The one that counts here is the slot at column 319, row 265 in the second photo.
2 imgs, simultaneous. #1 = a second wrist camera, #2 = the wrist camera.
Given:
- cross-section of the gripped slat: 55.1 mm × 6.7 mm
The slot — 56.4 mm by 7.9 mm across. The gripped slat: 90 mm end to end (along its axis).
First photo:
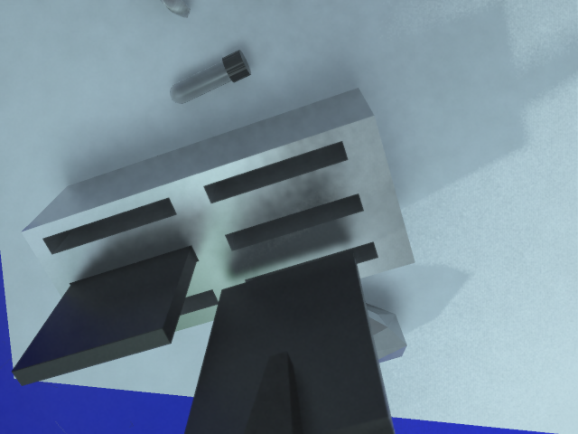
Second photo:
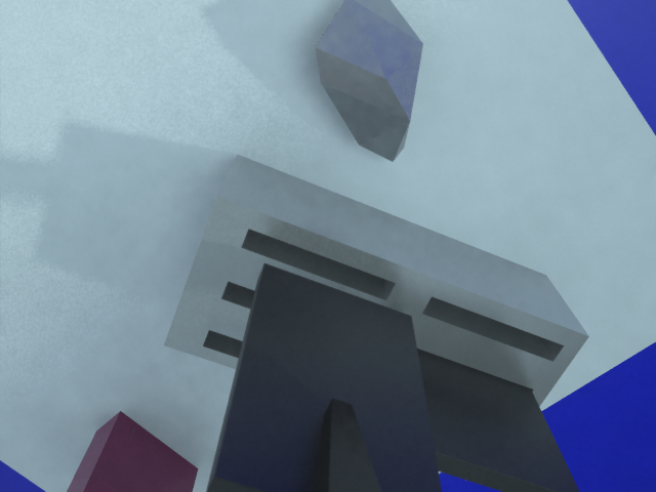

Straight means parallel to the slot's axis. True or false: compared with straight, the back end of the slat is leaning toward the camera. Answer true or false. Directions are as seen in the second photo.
false
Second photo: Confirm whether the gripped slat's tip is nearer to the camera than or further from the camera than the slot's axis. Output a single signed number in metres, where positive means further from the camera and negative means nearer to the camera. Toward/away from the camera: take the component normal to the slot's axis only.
0.0075
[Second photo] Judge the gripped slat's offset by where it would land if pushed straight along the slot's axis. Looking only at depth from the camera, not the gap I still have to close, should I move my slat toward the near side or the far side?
Toward the near side.
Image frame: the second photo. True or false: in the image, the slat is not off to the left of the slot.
True
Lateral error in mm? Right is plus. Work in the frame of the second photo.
5.8 mm
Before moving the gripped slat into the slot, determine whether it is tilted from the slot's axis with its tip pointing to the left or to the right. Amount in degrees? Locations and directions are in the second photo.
1° right
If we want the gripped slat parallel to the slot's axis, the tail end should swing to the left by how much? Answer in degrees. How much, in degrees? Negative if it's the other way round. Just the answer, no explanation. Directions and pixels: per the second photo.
-1
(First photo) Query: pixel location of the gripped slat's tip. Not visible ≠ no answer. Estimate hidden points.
(288, 276)
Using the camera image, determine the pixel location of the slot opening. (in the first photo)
(310, 268)
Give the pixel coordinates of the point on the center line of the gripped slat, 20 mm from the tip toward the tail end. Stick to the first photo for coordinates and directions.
(287, 303)
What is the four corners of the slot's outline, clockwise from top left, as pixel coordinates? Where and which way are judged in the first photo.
(244, 279), (373, 241), (378, 257), (251, 294)
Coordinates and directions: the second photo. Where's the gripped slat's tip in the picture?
(335, 297)
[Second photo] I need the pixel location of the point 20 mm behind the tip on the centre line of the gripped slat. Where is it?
(335, 331)
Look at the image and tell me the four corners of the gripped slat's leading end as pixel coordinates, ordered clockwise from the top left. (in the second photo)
(264, 262), (411, 315), (403, 329), (258, 278)
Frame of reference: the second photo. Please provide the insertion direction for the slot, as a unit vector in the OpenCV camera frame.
[0.00, -0.42, 0.91]
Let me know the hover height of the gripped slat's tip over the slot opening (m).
0.0094
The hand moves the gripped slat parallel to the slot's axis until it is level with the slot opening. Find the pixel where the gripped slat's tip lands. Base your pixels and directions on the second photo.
(335, 284)
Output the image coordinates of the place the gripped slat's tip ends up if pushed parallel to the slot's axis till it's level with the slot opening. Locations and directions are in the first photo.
(288, 265)
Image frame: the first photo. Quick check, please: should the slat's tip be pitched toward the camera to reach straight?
Yes
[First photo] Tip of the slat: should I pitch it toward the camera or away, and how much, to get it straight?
Toward, 3°
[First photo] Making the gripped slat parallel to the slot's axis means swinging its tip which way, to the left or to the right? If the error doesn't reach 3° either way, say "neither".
neither
